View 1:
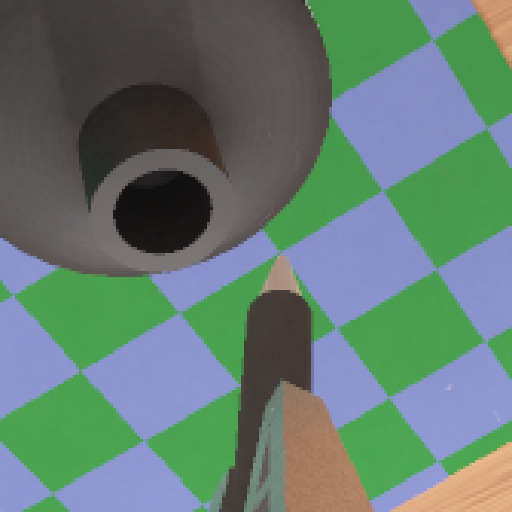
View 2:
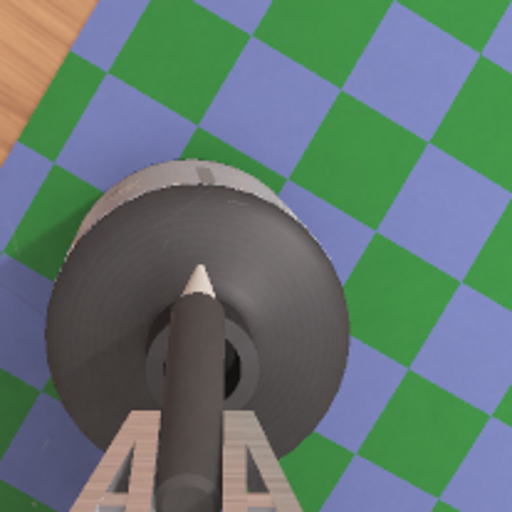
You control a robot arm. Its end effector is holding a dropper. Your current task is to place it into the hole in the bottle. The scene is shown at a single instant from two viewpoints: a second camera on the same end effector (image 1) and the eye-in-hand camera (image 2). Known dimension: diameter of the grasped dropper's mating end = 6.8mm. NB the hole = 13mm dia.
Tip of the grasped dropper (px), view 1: (282, 259)
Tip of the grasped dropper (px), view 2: (200, 268)
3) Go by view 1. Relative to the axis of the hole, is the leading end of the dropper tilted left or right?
Right
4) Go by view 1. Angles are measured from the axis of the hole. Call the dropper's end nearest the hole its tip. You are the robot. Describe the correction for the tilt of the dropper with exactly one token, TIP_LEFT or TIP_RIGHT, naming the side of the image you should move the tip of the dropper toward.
TIP_LEFT
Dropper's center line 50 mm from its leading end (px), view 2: (192, 427)
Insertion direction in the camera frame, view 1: [-0.21, -0.48, 0.85]
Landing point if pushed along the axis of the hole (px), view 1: (279, 250)
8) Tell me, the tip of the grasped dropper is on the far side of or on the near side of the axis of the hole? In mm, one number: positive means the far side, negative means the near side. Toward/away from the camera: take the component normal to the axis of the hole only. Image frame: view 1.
+11.3
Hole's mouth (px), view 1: (163, 212)
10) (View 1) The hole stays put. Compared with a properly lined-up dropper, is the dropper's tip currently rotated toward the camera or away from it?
The tip is rotated 13° away from the camera.
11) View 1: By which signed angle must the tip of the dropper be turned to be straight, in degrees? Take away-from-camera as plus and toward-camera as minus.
-13°
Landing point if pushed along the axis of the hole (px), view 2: (199, 266)
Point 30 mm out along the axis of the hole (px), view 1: (198, 352)
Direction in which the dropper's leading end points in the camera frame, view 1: [0.00, -0.33, 0.94]
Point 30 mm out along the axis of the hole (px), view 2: (209, 415)
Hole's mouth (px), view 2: (202, 369)
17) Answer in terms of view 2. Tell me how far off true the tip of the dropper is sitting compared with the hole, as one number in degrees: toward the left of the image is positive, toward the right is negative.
-3°
